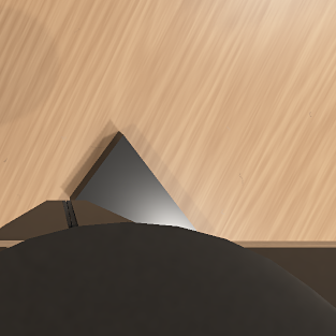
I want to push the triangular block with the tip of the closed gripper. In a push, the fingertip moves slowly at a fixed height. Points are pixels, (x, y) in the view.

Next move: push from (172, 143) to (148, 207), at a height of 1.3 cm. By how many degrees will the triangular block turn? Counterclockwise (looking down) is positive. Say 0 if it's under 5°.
-22
